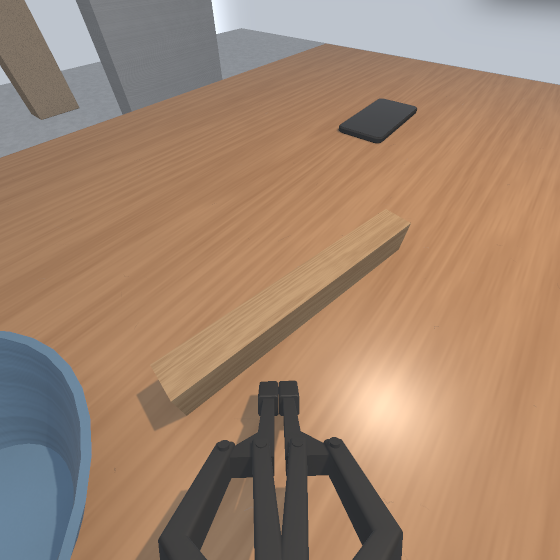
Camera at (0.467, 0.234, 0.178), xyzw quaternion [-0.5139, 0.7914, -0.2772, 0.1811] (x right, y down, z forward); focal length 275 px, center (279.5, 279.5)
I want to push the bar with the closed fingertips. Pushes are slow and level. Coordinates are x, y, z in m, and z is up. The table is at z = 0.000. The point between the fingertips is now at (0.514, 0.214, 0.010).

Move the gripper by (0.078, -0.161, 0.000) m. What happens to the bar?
It slides along with almost no turn.

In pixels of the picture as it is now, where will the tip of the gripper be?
(407, 233)

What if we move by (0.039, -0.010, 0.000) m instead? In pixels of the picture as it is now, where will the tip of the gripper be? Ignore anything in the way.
(269, 329)

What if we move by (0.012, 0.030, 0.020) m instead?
(217, 380)
